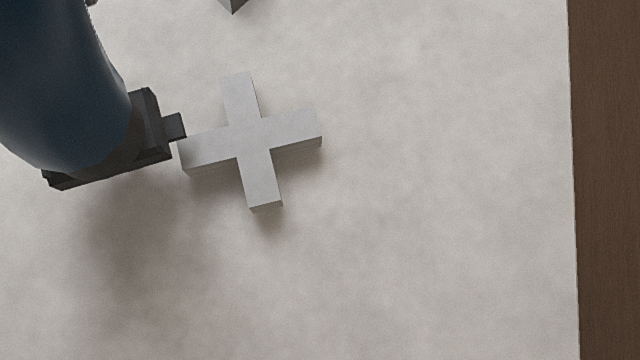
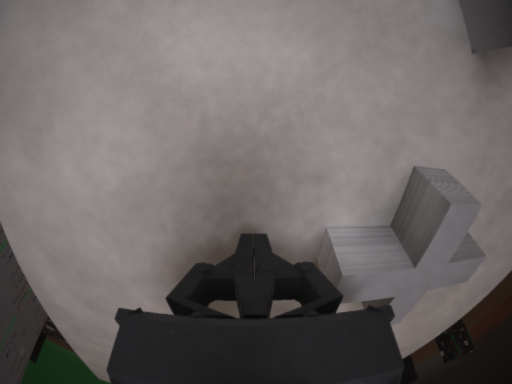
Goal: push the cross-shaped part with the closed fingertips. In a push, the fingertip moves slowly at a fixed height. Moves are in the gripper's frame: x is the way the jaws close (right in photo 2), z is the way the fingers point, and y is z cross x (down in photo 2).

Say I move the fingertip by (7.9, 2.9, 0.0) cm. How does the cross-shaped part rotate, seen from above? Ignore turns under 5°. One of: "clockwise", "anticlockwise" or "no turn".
anticlockwise
